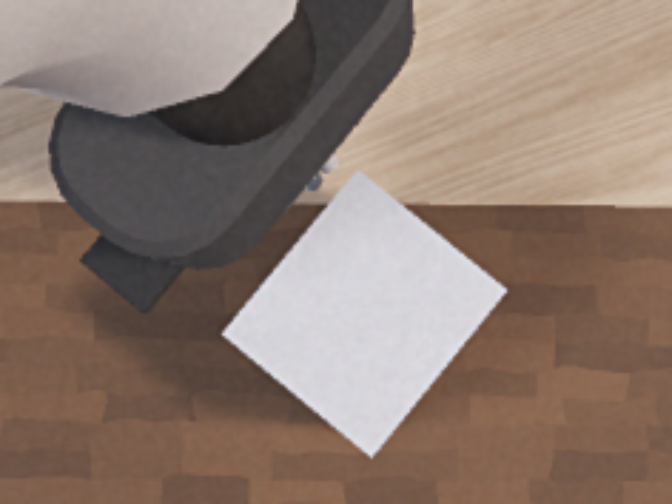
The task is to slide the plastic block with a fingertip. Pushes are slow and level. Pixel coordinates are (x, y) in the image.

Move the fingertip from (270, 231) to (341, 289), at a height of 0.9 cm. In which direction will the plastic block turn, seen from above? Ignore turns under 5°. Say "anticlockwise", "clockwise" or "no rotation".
no rotation
